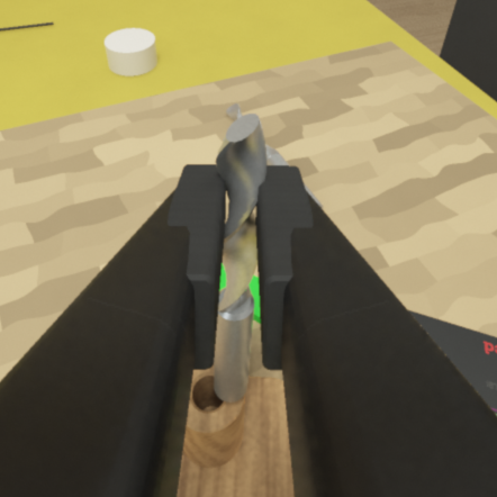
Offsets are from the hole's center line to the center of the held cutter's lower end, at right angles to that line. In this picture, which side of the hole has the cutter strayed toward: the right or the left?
It has strayed toward the right.
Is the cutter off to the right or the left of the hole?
It's off to the right.
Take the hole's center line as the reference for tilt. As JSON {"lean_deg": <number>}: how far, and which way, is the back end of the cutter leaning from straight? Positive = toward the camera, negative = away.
{"lean_deg": -2.6}
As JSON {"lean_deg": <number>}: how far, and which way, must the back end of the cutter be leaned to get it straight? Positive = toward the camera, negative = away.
{"lean_deg": 2.6}
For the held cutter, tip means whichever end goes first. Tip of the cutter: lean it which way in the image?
Right
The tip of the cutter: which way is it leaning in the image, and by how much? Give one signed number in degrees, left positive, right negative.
1.6°
